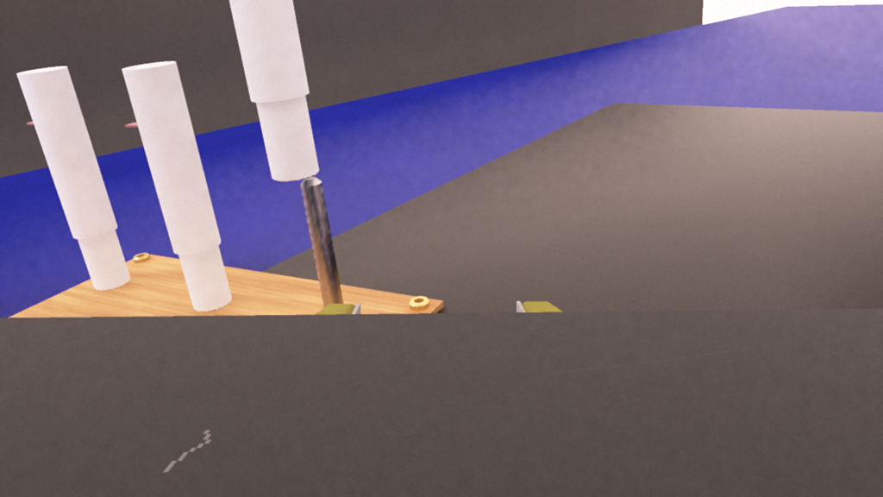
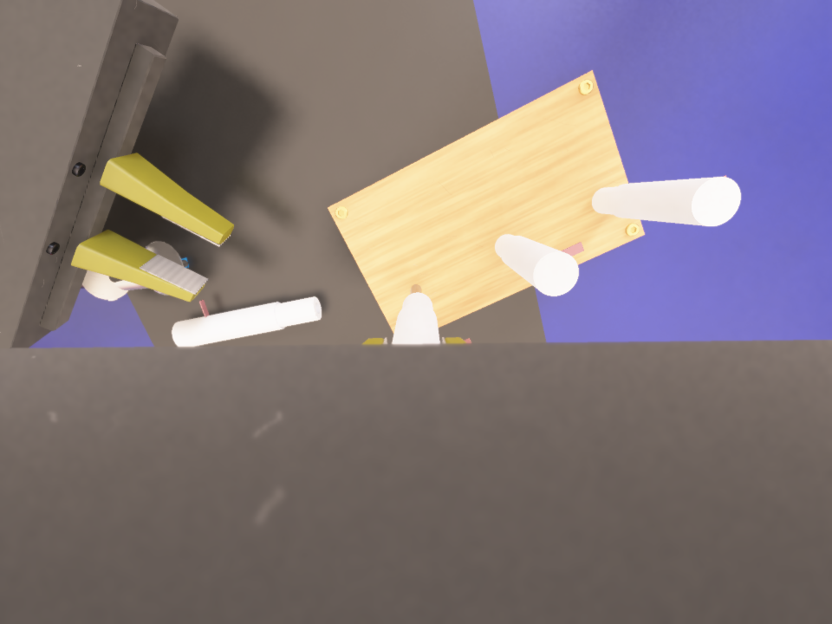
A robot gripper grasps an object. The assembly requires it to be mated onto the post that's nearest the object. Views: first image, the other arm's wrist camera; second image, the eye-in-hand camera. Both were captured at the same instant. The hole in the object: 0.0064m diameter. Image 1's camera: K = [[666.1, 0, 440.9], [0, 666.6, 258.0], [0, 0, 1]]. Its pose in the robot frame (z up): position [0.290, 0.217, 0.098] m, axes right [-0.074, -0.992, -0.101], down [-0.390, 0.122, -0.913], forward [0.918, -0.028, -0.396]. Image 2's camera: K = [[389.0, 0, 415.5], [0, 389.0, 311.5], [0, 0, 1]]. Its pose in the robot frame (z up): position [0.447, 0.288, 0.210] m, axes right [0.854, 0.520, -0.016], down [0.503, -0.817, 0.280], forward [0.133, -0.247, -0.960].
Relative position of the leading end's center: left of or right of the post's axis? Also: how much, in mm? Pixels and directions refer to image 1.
left, 4 mm
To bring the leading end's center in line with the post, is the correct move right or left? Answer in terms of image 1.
right
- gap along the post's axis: 2 mm
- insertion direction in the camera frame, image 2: [0.02, -0.28, 0.96]
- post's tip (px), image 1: [310, 178]
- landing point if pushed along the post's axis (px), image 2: [417, 306]
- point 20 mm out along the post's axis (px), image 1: [296, 105]
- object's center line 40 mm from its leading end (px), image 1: [265, 20]
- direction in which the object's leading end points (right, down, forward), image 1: [0.10, 0.91, 0.40]
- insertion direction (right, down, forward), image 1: [0.10, 0.91, 0.40]
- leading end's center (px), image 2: [417, 307]
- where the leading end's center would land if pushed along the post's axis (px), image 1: [297, 180]
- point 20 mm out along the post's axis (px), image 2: [413, 328]
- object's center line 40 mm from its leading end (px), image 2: [416, 339]
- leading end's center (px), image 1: [295, 174]
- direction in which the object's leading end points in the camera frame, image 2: [0.01, -0.28, 0.96]
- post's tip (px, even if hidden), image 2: [414, 313]
